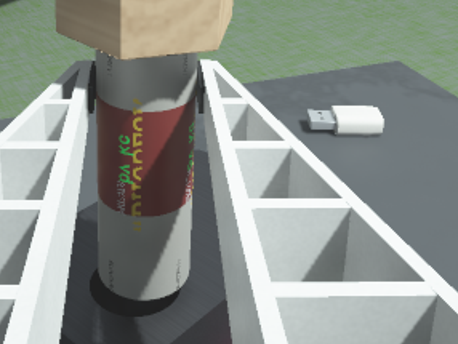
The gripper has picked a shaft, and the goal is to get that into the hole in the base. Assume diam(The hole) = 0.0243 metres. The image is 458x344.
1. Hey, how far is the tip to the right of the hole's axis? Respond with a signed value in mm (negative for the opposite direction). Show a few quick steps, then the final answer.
Tip at (143, 273), hole at (135, 283)
Gap along the axis ≈ 1.6 mm
Pushed straight in, it lands at (143, 278)
Its miss has a component of 8.4 px to the right
Scale that way ≈ 3.76 px/mm
Offset = 8.4 / 3.76 = 2.2 mm
=> 2.2

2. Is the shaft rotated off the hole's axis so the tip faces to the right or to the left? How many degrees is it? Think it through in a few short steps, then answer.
Tip at (143, 273)
50 mm back along its center line: (146, 106)
If it were straight, that would be at (144, 105)
The difference has a component of 1.1 px to the right
At about 4.11 px/mm, that's 1.1 / 4.11 = 0.3 mm
Its upper end leans asin(0.3 / 50) = 0° that way
=> 0 degrees

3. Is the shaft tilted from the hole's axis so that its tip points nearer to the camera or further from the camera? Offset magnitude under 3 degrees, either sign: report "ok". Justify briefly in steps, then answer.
Tip at (143, 273)
50 mm back along its center line: (146, 106)
If it were straight, that would be at (144, 105)
The difference has a component of 0.8 px nearer to the camera
At about 1.91 px/mm, that's 0.8 / 1.91 = 0.4 mm
Its upper end leans asin(0.4 / 50) = 0° that way
=> ok

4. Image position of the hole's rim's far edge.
(135, 253)

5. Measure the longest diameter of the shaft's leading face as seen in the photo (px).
75

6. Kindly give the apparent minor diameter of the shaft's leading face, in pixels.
52

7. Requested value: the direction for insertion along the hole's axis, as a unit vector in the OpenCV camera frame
[-0.02, 0.94, 0.34]
